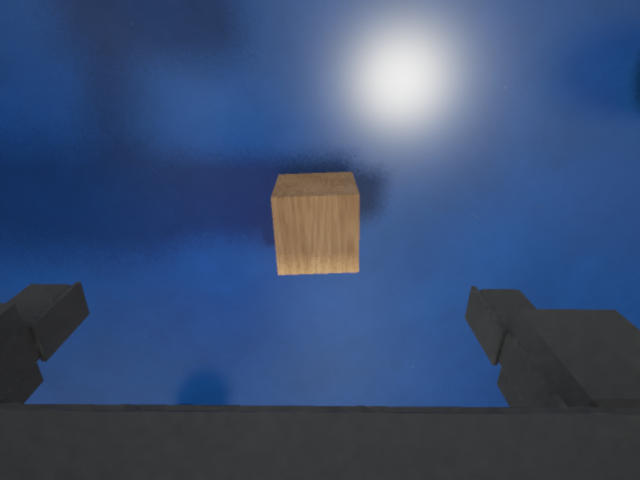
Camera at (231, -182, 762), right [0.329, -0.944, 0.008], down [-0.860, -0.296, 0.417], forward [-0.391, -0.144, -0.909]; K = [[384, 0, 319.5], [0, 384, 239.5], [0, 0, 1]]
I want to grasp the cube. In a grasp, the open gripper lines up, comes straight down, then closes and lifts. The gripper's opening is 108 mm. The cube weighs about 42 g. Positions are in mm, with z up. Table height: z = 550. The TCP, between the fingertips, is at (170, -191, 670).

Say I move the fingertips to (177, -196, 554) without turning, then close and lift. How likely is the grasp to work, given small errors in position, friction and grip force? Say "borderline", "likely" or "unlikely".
likely

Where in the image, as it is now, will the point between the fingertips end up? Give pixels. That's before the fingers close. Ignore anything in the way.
(308, 174)
